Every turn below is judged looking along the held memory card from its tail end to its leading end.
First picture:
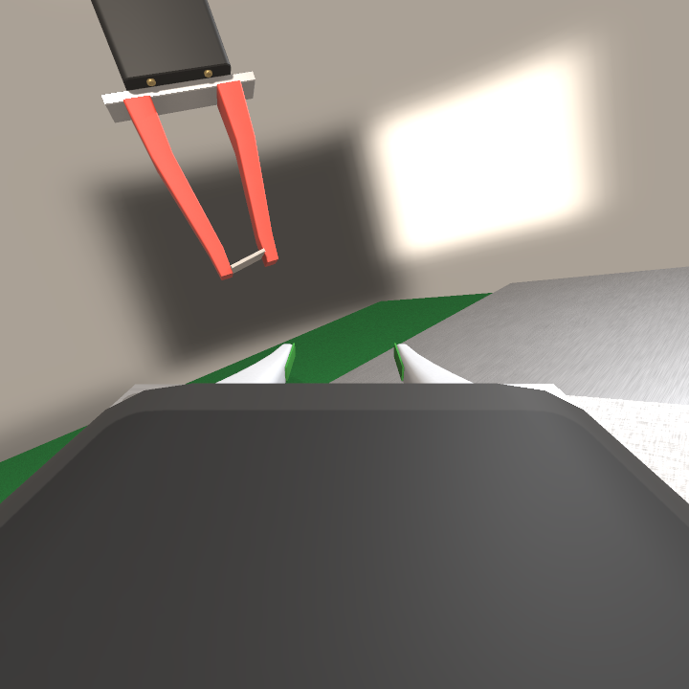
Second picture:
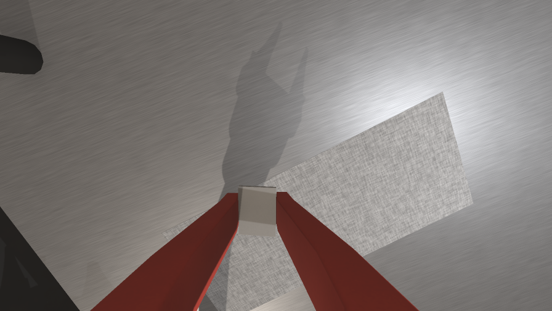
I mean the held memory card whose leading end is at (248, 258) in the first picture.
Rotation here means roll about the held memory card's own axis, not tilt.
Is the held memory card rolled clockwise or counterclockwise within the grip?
Clockwise

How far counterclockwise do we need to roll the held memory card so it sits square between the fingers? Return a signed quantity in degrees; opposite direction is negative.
+10

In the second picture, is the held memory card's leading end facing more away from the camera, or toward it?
Away
